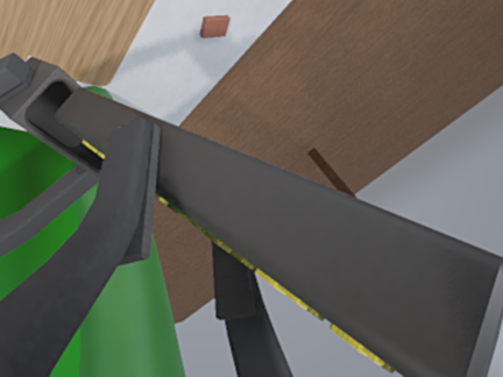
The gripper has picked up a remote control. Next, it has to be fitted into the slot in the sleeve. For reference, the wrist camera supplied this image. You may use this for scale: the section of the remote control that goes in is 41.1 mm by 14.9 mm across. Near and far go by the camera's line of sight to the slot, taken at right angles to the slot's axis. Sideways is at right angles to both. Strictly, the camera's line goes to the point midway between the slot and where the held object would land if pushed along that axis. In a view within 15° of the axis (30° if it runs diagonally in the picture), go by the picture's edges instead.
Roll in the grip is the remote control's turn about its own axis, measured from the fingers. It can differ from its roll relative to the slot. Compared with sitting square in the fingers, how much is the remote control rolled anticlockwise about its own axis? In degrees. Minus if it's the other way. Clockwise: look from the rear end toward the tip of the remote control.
0
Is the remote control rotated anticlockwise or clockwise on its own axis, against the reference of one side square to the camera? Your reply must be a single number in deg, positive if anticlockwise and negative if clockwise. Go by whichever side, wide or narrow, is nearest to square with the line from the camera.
-7
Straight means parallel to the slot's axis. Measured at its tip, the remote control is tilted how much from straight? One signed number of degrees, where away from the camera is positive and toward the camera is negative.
+4°
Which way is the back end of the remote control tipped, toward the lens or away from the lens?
Toward the lens
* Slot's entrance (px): (83, 129)
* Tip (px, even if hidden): (104, 131)
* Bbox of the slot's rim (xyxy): [21, 75, 131, 174]
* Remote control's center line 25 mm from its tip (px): (136, 150)
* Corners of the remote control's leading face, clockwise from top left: (79, 87), (144, 144), (126, 169), (54, 115)
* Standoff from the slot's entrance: 14 mm
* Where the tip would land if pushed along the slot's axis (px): (88, 122)
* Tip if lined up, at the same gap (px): (99, 139)
